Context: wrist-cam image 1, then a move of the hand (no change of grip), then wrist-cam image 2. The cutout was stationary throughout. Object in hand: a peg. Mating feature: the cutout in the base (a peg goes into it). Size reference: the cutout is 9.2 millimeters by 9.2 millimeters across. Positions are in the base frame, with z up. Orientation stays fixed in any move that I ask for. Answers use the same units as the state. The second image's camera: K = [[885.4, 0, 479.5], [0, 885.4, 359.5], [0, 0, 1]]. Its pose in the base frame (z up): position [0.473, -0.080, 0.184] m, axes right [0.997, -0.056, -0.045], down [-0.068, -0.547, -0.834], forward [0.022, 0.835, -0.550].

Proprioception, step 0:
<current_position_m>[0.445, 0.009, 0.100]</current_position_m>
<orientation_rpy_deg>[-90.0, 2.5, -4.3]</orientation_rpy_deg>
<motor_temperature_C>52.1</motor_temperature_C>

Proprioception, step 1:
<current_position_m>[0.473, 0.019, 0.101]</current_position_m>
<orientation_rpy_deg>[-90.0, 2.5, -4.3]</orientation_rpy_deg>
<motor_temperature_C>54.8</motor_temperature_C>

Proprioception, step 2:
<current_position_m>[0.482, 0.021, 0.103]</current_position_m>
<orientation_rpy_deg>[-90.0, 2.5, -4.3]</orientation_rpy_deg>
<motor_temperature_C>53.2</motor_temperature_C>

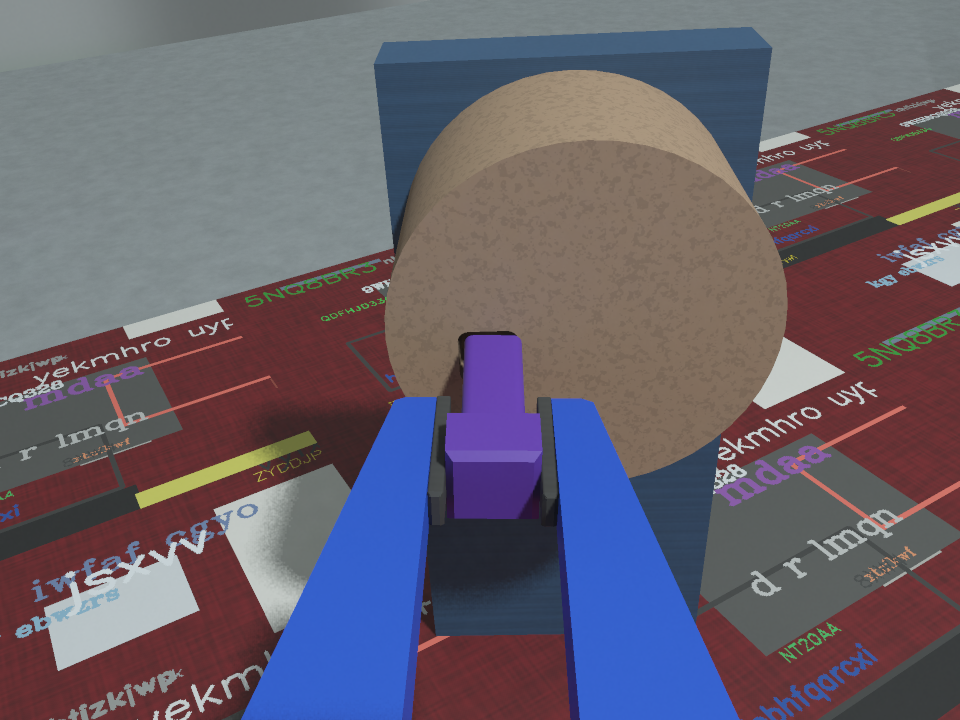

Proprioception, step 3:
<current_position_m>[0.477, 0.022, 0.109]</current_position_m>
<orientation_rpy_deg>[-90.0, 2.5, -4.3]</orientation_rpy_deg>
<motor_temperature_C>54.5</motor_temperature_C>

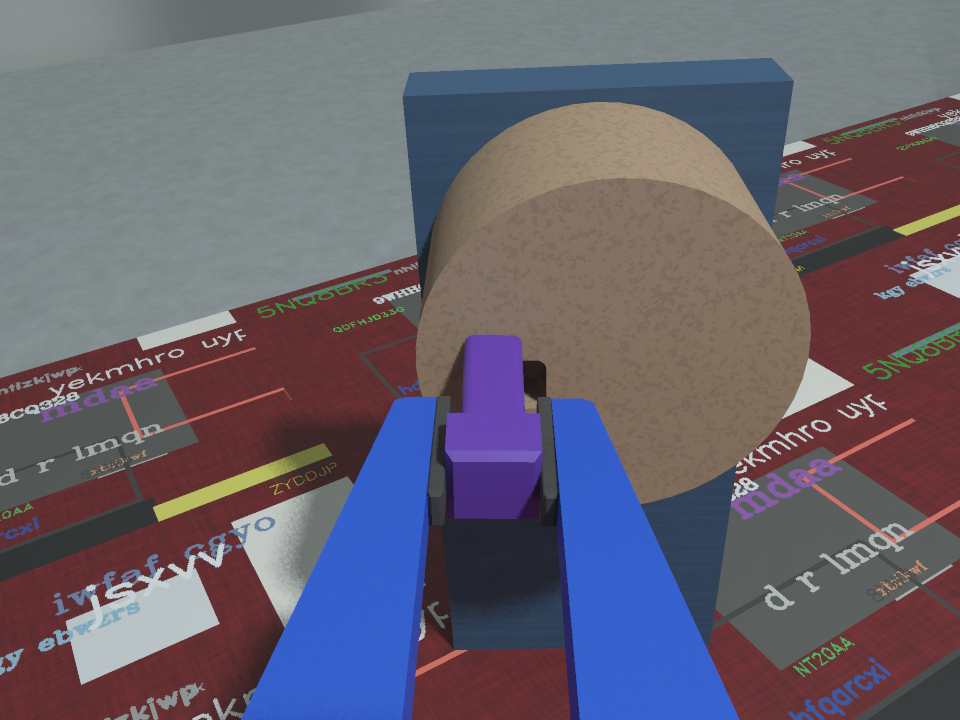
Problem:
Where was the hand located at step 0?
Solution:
[0.445, 0.009, 0.100]
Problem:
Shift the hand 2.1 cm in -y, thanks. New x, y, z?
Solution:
[0.477, 0.001, 0.109]
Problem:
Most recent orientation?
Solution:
[-90.0, 2.5, -4.3]
